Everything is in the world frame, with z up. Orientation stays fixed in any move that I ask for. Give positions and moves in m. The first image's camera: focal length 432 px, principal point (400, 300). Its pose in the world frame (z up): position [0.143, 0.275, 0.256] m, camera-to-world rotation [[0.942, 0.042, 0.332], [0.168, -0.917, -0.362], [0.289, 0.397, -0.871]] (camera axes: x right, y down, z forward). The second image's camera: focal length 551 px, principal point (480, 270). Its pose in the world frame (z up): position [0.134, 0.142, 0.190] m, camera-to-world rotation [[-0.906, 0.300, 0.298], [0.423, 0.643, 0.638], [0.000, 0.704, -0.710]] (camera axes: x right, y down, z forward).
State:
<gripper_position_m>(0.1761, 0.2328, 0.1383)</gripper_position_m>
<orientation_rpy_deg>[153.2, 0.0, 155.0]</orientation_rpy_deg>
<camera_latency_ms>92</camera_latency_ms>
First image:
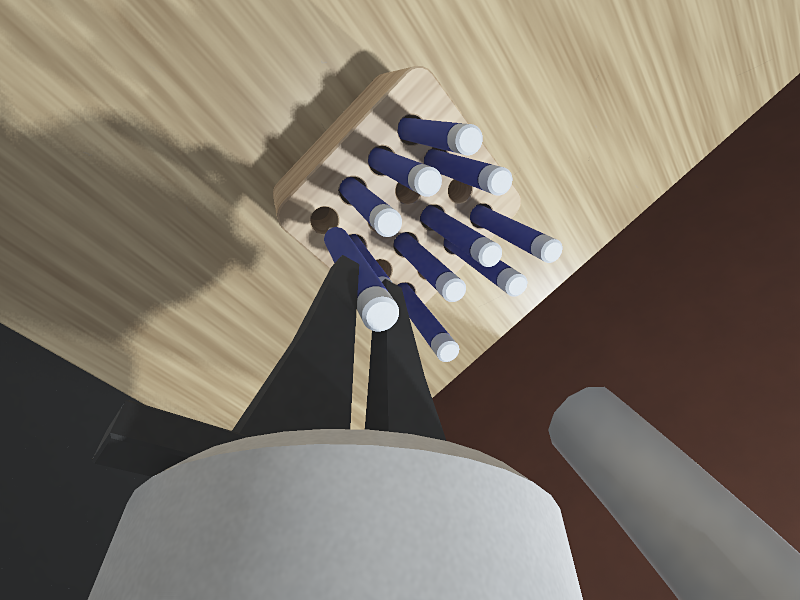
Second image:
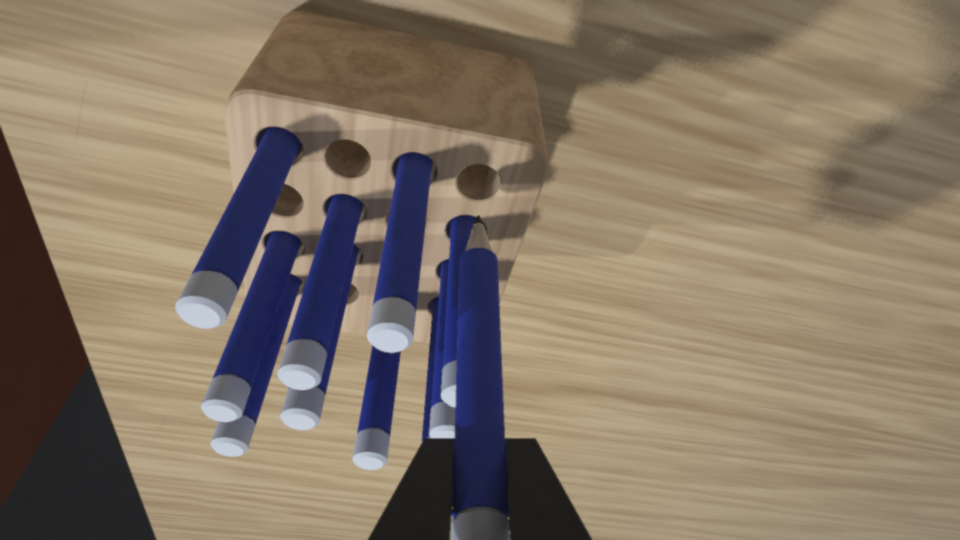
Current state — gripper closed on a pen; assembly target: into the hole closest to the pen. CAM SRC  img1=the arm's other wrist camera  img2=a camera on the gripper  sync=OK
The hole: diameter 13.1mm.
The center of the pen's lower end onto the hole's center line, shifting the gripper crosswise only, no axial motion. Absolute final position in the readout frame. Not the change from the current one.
(0.1759, 0.2324, 0.1383)

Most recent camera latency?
92 ms

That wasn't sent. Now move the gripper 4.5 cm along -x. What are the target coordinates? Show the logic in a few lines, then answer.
Now at (0.1761, 0.2328, 0.1383)
Move by (-0.0450, 0.0000, 0.0000)
x: 0.1761 - 0.0450 = 0.1311
y: 0.2328 + 0.0000 = 0.2328
z: 0.1383 + 0.0000 = 0.1383
So: (0.1311, 0.2328, 0.1383)
